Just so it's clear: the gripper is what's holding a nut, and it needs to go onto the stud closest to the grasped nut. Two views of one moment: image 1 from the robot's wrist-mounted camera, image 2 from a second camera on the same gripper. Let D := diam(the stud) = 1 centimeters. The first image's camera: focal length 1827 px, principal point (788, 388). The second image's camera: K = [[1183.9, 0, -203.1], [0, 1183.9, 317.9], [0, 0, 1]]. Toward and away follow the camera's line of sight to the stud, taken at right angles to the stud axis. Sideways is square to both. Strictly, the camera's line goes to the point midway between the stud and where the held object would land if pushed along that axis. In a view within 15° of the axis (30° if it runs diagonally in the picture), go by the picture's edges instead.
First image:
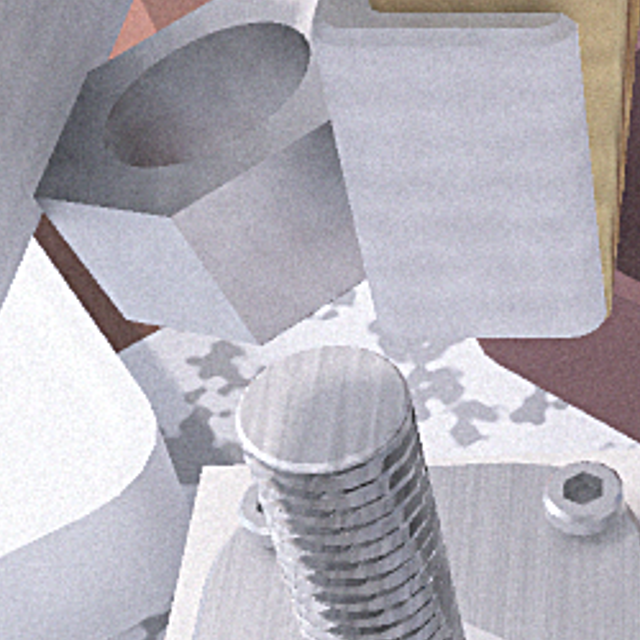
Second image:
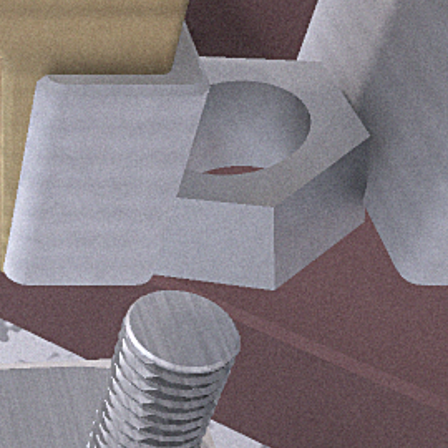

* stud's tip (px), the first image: (322, 402)
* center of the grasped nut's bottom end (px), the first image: (290, 223)
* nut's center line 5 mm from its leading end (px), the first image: (242, 148)
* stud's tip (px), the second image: (182, 327)
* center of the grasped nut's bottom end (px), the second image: (234, 211)
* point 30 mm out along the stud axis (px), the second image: (287, 25)
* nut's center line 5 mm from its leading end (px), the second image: (232, 162)
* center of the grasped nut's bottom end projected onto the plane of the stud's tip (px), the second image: (193, 327)
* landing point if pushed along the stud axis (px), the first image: (337, 403)
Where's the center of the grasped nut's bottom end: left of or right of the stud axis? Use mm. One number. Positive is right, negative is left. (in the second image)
0.8
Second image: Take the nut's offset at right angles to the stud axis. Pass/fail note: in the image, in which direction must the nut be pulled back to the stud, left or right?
Left
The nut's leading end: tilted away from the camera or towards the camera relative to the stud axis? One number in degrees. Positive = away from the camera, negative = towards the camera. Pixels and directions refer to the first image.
-6
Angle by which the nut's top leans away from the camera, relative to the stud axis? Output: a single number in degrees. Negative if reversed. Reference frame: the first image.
6
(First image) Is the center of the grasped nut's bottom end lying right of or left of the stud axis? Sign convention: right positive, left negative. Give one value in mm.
0.8
